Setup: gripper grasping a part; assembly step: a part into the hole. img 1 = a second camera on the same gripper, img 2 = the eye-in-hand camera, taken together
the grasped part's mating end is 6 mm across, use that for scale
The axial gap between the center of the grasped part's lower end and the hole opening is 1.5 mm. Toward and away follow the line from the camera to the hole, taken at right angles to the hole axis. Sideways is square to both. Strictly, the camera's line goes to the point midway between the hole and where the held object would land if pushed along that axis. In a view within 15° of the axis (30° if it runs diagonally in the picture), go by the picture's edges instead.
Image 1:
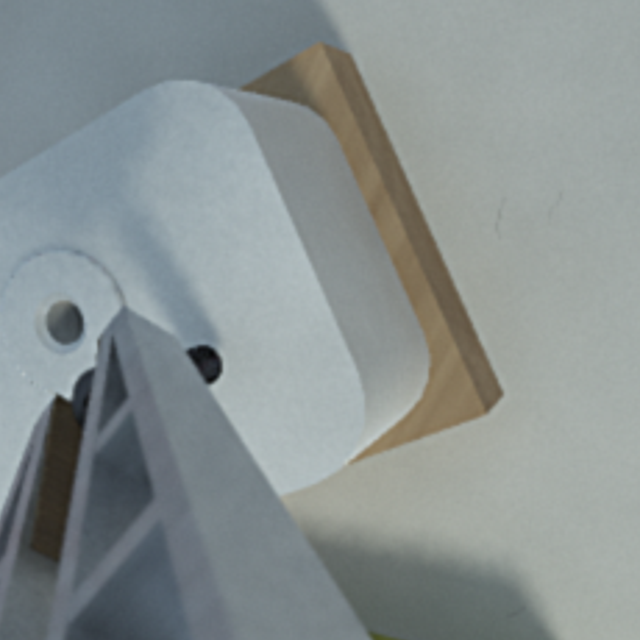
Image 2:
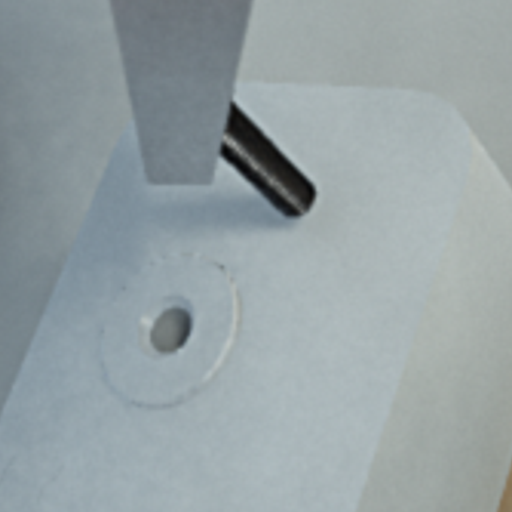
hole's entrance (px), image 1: [60, 323]
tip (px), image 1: [204, 364]
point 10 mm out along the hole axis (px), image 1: [23, 331]
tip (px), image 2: [297, 199]
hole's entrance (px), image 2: [165, 326]
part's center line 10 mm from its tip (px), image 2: [262, 163]
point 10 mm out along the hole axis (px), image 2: [124, 298]
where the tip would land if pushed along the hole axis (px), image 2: [303, 204]
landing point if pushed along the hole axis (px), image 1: [209, 363]
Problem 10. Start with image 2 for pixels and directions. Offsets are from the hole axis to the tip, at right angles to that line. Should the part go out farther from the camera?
Yes
